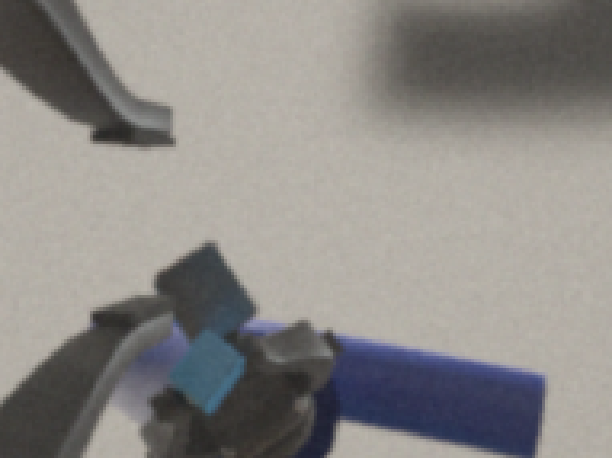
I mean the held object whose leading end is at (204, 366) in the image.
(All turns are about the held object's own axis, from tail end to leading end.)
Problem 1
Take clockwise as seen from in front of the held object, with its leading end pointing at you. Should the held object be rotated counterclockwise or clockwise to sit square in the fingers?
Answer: clockwise
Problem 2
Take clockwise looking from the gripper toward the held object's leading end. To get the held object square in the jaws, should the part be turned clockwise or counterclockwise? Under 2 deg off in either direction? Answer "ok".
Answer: counterclockwise
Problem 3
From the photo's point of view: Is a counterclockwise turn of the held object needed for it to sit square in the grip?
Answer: no
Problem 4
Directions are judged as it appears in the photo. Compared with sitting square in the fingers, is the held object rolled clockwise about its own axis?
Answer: no
